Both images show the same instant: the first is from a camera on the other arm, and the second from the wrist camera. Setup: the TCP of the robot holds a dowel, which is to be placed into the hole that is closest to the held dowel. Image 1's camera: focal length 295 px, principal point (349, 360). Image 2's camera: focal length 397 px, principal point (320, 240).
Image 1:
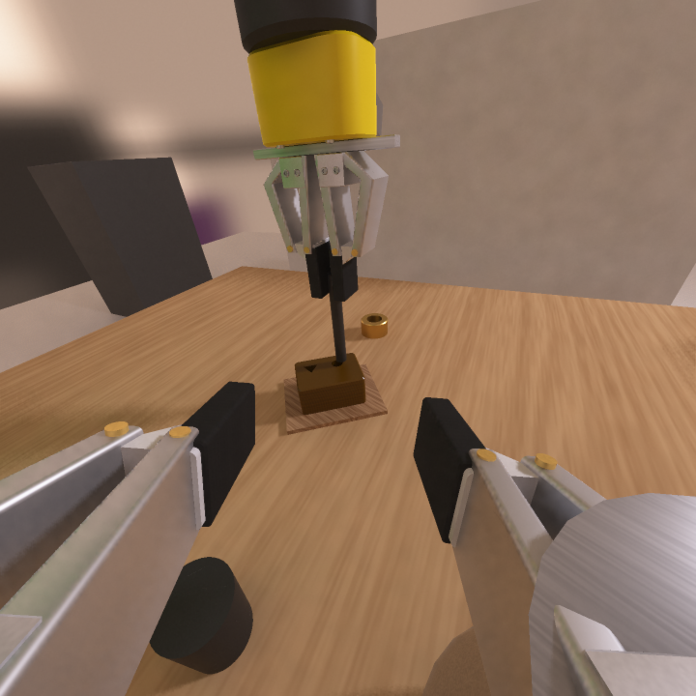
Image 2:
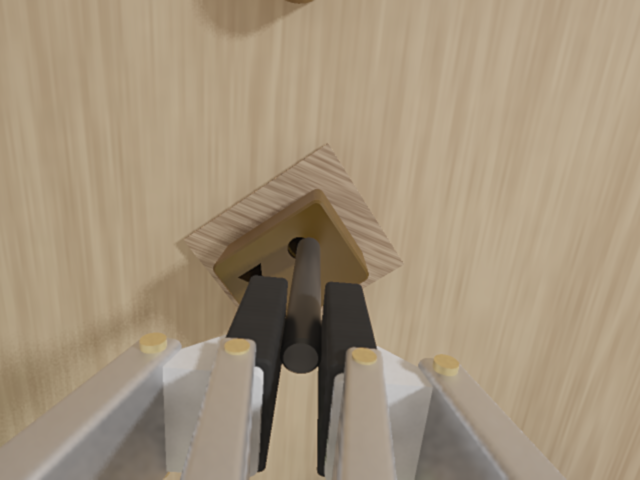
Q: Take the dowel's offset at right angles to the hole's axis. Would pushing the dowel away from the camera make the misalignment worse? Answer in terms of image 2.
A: No
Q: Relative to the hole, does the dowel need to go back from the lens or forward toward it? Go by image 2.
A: Back from the lens, 2 mm.
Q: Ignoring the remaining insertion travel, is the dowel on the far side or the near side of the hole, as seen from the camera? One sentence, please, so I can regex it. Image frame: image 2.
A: It is on the near side.
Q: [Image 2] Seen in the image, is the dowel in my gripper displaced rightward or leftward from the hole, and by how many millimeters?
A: Rightward, 4 mm
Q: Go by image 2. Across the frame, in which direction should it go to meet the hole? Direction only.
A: left
